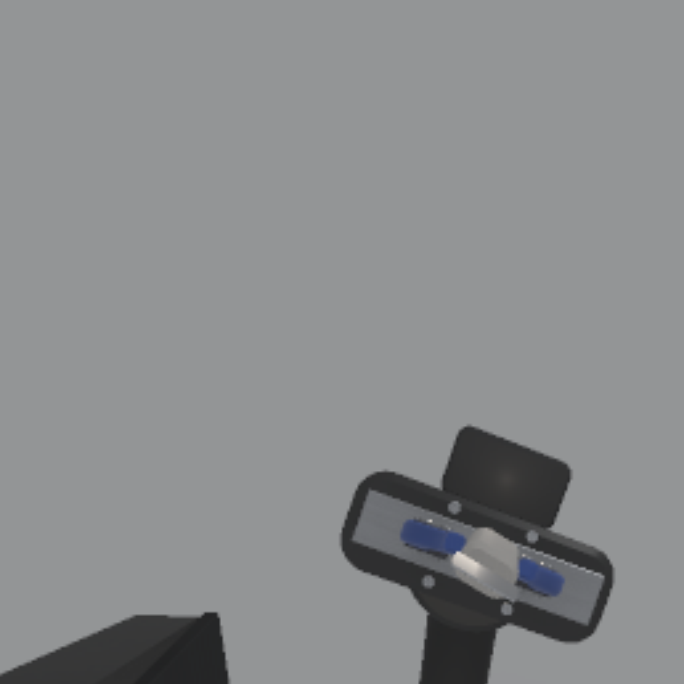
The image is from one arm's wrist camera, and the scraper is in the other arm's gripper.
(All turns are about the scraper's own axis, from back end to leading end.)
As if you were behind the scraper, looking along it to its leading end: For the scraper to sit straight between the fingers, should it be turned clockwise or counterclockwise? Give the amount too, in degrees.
11° clockwise
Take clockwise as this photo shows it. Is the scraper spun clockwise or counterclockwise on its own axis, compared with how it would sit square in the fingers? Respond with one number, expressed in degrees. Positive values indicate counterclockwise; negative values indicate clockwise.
-11
